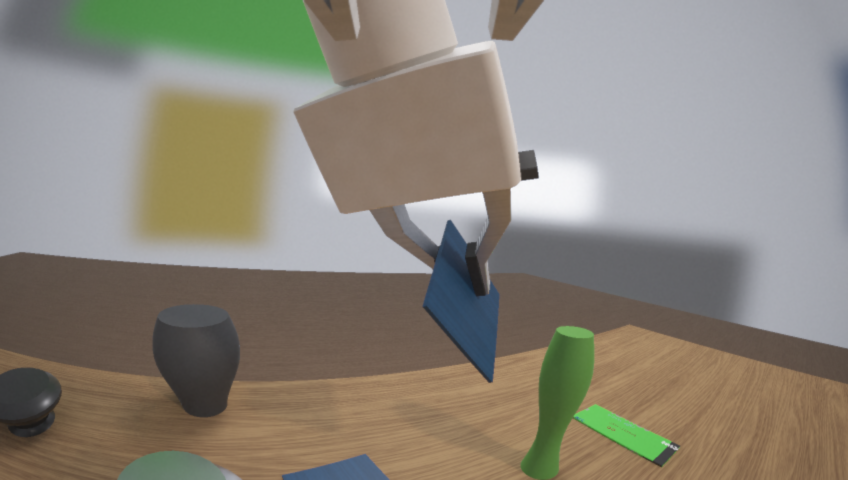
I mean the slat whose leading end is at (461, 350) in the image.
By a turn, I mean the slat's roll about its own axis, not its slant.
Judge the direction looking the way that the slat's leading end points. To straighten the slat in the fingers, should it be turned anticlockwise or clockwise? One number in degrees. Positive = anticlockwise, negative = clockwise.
17

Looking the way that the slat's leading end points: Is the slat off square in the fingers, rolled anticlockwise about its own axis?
no
